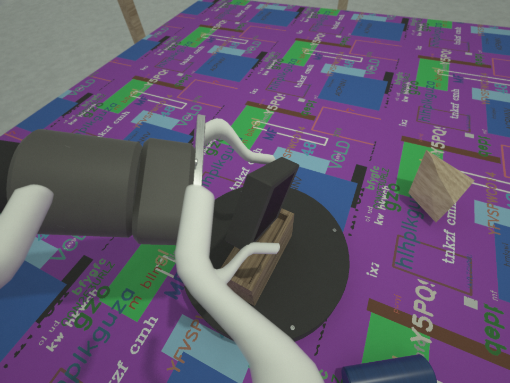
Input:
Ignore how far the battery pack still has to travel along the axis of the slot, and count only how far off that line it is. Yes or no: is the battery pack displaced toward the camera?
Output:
Yes
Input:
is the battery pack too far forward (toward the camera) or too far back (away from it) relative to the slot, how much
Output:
too far forward, 2.5 mm
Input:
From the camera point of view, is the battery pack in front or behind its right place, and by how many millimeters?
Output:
In front, 2.5 mm
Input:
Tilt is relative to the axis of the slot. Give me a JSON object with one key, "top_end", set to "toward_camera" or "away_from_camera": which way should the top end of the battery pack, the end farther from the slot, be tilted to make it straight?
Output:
{"top_end": "toward_camera"}
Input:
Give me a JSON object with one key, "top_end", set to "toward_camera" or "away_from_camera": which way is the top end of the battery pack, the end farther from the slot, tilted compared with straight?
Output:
{"top_end": "away_from_camera"}
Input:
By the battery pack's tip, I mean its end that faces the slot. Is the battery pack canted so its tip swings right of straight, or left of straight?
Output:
Left
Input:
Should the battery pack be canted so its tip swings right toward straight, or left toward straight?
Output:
Right
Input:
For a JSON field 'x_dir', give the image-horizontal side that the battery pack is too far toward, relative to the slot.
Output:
left
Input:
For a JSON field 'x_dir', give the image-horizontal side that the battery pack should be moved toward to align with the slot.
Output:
right
